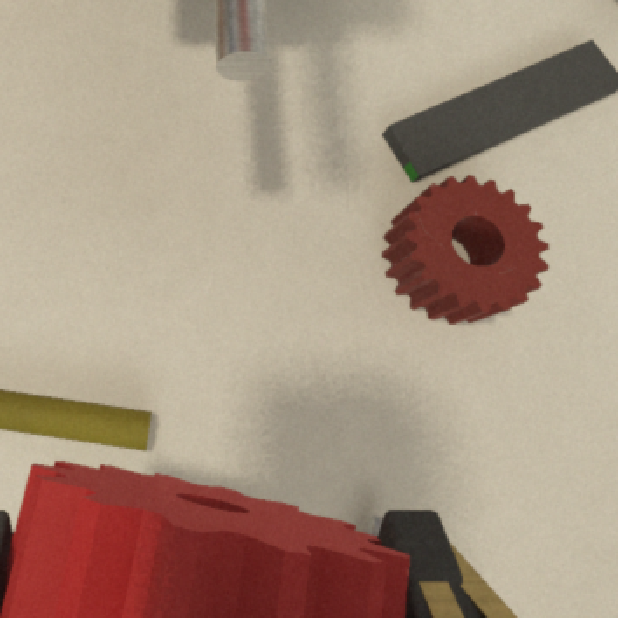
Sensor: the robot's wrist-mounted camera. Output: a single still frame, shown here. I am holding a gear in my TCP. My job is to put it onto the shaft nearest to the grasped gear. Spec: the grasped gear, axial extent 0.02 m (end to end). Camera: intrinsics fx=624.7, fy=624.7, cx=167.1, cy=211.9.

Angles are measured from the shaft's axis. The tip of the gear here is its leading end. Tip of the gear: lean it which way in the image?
Left
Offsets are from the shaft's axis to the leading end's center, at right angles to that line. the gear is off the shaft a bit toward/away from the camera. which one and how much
toward, 3.8 mm
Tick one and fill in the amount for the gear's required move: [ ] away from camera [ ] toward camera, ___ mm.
Away from camera, 3.8 mm
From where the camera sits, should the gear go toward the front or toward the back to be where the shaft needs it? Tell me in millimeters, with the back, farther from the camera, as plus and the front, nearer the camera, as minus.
+3.8 mm
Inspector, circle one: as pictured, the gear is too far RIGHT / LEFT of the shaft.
Left
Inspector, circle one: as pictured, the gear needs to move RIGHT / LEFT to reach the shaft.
Right
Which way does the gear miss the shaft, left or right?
left
